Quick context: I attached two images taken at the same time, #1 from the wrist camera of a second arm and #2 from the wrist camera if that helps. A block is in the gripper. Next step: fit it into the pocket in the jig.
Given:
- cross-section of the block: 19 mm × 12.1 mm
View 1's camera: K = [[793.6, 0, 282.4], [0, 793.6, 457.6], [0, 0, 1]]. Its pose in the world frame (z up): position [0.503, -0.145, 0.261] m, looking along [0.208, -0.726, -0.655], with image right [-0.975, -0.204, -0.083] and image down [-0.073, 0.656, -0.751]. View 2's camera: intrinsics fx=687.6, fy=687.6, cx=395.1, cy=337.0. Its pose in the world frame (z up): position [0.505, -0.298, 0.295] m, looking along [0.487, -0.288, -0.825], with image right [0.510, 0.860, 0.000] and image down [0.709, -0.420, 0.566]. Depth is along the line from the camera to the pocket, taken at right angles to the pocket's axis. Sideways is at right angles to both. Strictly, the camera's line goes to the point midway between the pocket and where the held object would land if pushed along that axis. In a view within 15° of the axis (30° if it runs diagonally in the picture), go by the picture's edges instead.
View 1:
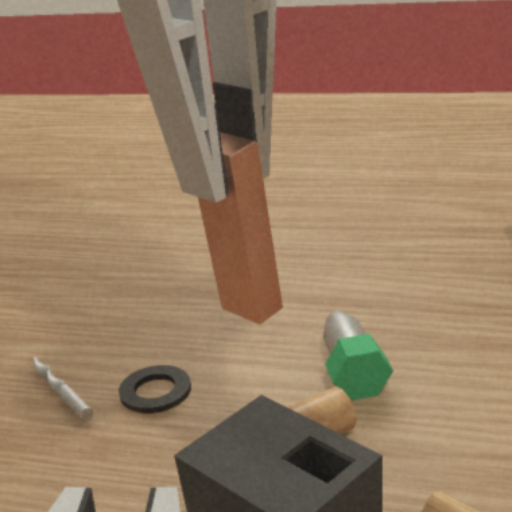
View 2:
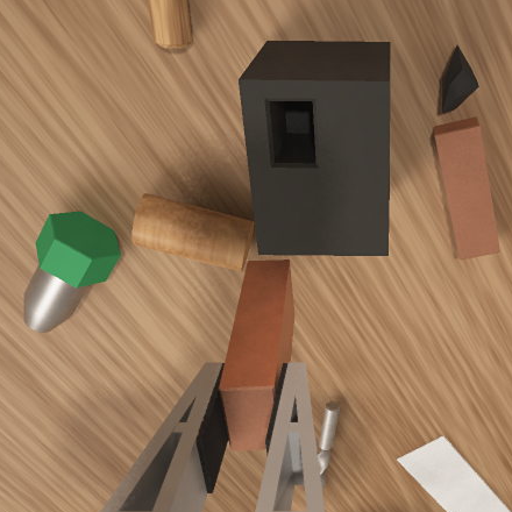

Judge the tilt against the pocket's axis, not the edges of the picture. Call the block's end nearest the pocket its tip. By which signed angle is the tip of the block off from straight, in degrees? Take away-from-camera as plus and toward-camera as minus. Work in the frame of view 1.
+3°
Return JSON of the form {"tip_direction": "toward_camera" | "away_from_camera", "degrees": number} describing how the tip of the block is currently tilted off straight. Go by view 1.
{"tip_direction": "away_from_camera", "degrees": 3}
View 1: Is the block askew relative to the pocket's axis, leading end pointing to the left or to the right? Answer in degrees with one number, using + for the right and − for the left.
3
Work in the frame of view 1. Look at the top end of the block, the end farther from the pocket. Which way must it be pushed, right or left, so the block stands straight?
Right
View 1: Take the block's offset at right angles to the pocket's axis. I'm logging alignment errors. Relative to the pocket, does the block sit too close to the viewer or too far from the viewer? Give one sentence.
It sits too far from the viewer.
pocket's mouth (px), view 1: [318, 459]
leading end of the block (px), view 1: [252, 309]
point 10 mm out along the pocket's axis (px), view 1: [316, 439]
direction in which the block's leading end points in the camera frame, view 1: [0.13, 0.71, 0.69]
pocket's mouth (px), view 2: [292, 134]
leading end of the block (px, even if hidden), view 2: [272, 287]
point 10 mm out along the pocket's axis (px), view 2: [289, 143]
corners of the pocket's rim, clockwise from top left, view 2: [268, 102], [312, 102], [315, 164], [274, 164]
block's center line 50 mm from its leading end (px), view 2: [256, 392]
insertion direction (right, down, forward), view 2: [0.00, -0.57, 0.82]
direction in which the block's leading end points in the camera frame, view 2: [-0.07, -0.56, 0.82]
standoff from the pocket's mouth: 54.6 mm
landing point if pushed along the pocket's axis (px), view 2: [294, 212]
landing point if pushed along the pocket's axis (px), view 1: [267, 428]
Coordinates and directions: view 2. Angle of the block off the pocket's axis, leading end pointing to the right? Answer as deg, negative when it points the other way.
-4
